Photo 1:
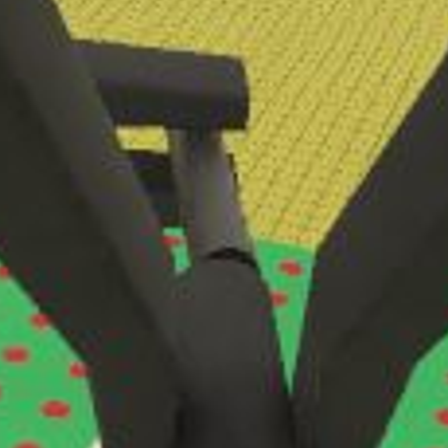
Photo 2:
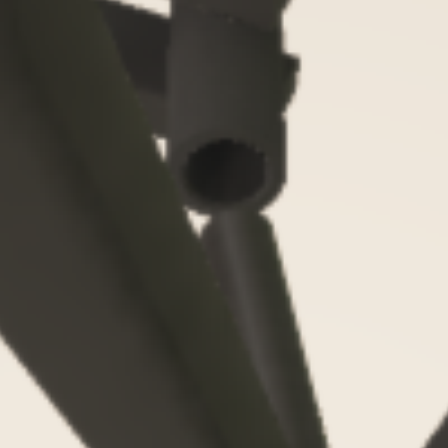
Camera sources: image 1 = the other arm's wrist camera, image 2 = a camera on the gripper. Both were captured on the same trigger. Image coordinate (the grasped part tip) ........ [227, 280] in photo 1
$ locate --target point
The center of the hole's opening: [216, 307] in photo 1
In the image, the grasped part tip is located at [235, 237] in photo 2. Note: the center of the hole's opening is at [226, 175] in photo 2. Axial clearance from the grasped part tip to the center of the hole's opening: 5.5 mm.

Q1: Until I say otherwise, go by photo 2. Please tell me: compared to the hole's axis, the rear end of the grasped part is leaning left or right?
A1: Right
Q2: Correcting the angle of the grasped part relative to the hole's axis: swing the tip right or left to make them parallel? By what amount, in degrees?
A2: 10° right
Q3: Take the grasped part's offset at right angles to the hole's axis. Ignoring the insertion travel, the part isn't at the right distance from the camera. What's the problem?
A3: It's too far from the camera.
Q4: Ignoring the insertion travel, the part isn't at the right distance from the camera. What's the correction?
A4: Bring it closer to the camera.
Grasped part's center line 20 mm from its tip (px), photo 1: [209, 203]
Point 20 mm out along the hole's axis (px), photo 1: [201, 192]
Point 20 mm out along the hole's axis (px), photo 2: [226, 365]
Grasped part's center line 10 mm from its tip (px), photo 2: [257, 331]
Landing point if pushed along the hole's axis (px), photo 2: [235, 188]
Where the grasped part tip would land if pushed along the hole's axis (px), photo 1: [232, 314]
